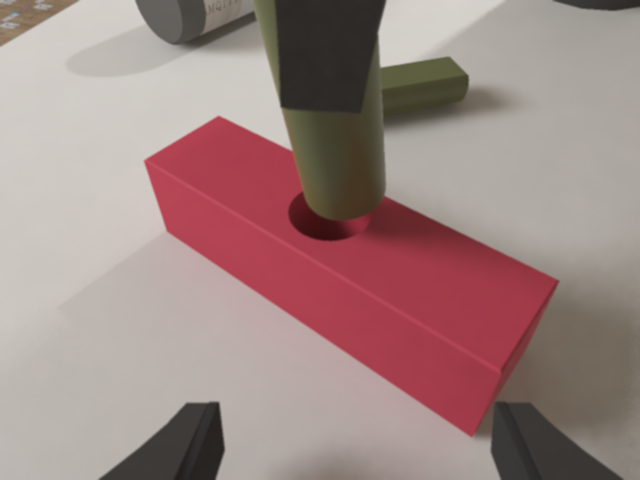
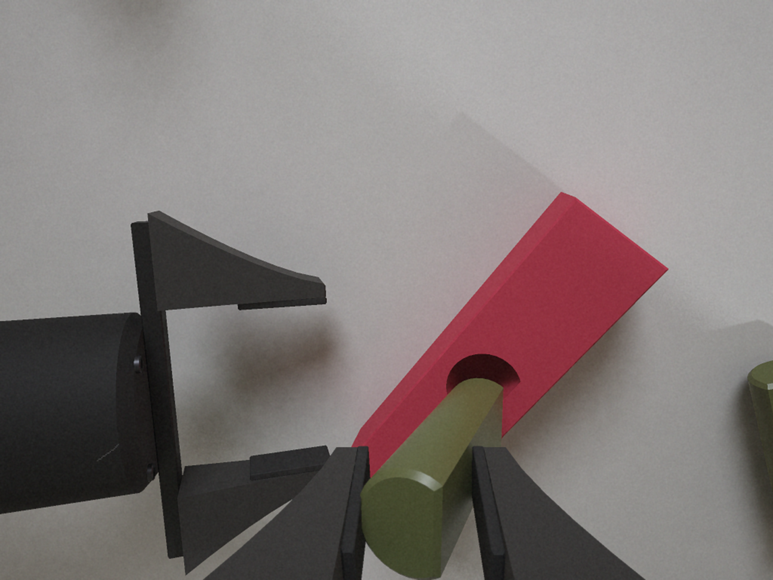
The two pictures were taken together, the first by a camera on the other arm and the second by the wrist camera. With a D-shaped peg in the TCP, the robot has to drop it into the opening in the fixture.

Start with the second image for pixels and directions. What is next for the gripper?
Swing the D-shaped peg's rear end 11° right and 7° away from the camera, pivoting on its tip. Roll it 38° clockwise, as seen from its rear end. Move the D-shaped peg 4.0 mm towards the camera. Then guide it straight in.
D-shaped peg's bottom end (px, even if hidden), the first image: x=345, y=189
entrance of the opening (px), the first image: x=329, y=211
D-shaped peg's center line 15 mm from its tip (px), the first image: x=338, y=150
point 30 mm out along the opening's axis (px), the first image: x=329, y=114
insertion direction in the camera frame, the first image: [0.02, 0.70, 0.72]
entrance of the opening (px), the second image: x=483, y=388
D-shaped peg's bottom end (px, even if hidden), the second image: x=482, y=412
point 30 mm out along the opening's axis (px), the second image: x=481, y=440
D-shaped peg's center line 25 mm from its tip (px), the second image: x=459, y=446
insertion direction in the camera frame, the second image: [0.20, -0.24, 0.95]
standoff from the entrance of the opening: 7.7 mm
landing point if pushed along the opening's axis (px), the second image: x=482, y=400
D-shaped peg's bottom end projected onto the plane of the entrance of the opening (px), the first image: x=344, y=211
